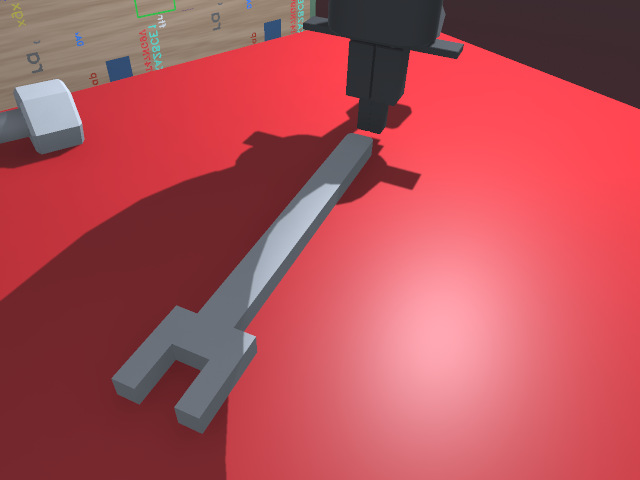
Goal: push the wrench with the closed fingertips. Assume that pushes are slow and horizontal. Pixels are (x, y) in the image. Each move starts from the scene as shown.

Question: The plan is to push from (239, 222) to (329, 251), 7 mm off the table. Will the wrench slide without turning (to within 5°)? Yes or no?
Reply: No

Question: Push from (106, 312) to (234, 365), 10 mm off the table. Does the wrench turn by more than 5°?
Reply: Yes.

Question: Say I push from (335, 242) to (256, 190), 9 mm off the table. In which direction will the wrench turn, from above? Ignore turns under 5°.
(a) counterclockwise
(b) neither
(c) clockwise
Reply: a

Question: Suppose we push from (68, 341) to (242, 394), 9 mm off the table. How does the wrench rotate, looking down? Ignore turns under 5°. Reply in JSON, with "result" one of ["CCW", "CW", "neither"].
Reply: {"result": "CCW"}

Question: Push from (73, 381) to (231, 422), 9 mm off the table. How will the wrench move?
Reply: It slides, and turns counterclockwise by about 20° (seen from above).

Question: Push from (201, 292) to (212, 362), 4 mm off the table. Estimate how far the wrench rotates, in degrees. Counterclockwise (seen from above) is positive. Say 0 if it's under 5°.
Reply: 12

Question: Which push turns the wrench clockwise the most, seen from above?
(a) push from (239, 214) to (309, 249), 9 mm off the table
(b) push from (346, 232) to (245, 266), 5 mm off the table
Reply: (a)
